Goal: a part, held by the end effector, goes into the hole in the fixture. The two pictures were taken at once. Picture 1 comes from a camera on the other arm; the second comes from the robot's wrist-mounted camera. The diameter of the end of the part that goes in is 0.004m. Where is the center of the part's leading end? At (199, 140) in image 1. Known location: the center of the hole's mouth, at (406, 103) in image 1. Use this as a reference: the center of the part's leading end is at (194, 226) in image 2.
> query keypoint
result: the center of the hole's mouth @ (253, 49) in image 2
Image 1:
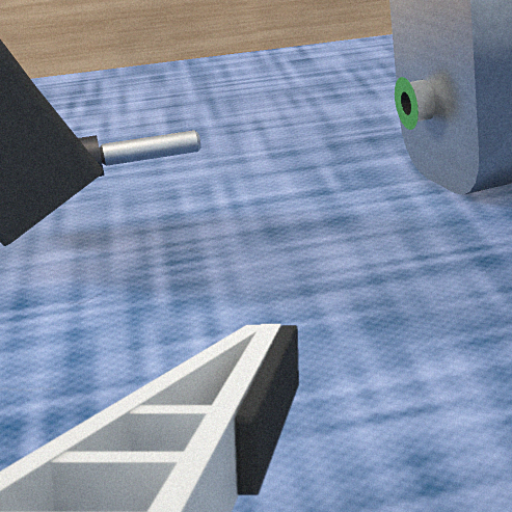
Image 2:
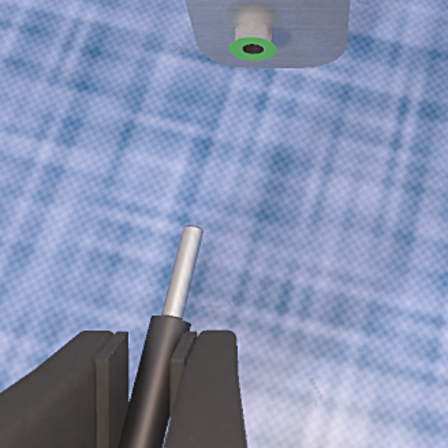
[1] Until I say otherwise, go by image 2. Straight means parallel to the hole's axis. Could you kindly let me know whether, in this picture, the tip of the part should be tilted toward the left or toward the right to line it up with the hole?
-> The tip should be tilted toward the left.
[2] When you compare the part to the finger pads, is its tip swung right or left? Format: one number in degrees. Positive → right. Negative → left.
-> 10
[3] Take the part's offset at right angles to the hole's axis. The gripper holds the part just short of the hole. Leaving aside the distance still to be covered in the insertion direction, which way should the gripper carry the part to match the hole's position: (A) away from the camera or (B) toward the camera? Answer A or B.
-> B
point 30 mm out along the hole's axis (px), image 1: (257, 133)
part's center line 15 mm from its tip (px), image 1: (117, 153)
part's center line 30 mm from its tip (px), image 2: (154, 388)
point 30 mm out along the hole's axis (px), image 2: (247, 183)
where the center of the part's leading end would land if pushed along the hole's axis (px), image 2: (205, 53)
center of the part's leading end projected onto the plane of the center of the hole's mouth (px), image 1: (384, 103)
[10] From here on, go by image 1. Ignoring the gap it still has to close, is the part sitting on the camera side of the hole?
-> No
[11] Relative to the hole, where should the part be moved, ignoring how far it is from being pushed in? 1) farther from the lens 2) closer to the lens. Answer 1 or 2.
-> 2
